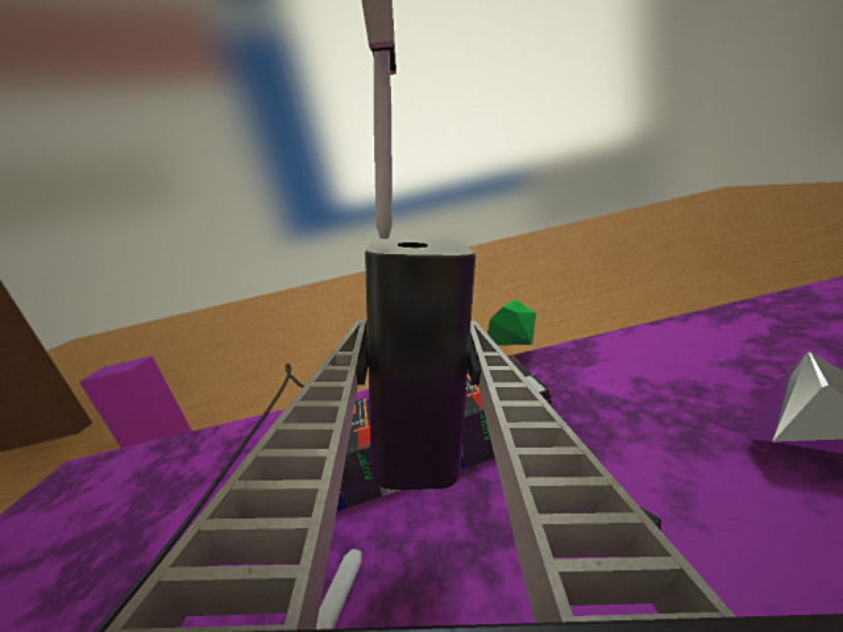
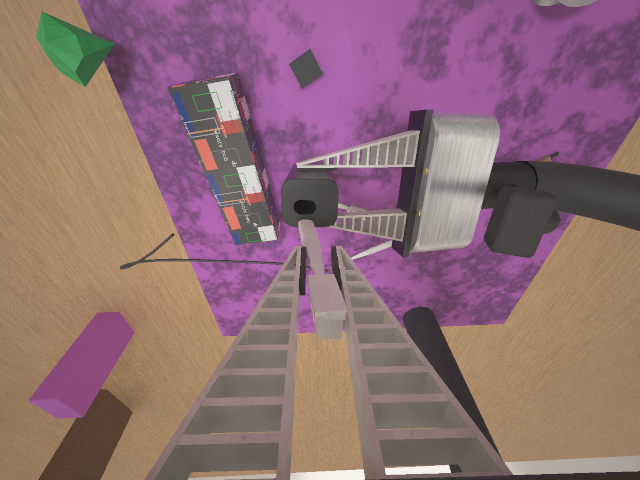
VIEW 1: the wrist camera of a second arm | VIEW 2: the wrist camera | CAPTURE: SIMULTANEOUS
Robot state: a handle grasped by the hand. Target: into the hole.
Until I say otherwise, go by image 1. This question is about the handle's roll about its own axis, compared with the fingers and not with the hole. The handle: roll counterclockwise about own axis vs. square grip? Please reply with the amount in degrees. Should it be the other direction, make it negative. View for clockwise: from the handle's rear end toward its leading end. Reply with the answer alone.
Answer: 0

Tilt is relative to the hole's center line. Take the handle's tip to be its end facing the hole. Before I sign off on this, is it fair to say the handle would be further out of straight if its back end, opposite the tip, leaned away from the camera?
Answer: No
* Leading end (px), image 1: (384,236)
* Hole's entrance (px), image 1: (412,244)
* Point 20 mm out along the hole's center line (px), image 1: (413,181)
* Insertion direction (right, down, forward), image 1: [-0.02, 0.95, 0.32]
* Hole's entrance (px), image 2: (304,207)
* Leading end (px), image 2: (305,221)
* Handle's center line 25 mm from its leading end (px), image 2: (308,235)
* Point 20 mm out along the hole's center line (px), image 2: (304,216)
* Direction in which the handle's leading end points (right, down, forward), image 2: [-0.14, -0.39, 0.91]
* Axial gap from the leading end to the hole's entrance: 2.5 mm
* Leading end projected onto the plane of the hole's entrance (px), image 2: (305,220)
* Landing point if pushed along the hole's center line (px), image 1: (384,244)

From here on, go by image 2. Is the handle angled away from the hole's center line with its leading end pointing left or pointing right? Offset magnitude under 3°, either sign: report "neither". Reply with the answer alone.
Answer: Left
